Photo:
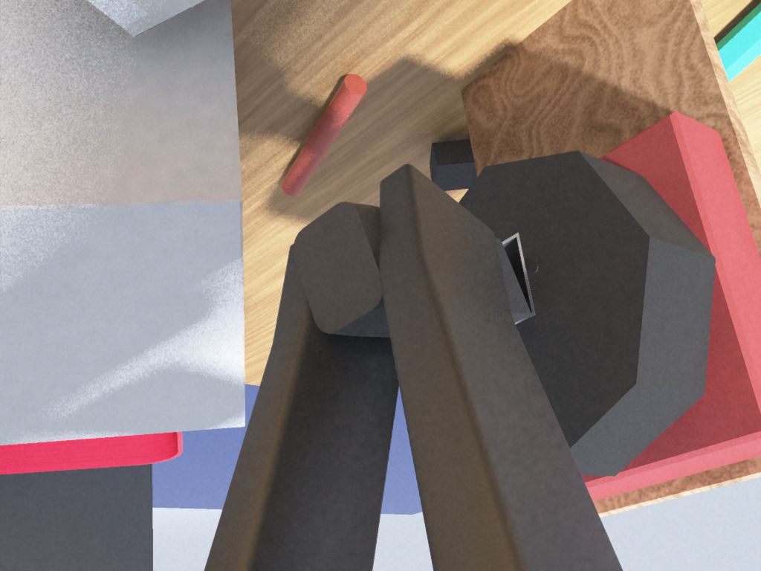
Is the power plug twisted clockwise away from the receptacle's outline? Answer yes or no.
No
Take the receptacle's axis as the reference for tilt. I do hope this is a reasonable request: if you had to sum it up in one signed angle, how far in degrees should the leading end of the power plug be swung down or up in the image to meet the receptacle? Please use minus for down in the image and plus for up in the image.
-2.9°
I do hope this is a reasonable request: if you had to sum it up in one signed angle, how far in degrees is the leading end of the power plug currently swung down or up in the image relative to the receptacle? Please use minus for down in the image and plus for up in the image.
+2.9°
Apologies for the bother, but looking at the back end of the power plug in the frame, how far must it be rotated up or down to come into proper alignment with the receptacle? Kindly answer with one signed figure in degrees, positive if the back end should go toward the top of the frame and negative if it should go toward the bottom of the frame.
+2.9°
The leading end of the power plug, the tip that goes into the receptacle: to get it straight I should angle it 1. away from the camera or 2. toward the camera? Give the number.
2
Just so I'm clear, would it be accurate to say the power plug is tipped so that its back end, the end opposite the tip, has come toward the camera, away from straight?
Yes
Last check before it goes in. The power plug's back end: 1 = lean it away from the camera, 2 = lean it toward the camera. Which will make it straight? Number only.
1
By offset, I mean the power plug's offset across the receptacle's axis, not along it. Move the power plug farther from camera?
Yes
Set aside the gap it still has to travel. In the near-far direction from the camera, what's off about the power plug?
It's too near the camera.
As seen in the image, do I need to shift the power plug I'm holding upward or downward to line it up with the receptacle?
upward
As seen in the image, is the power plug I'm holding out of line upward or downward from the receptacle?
downward
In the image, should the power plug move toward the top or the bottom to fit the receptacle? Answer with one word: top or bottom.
top
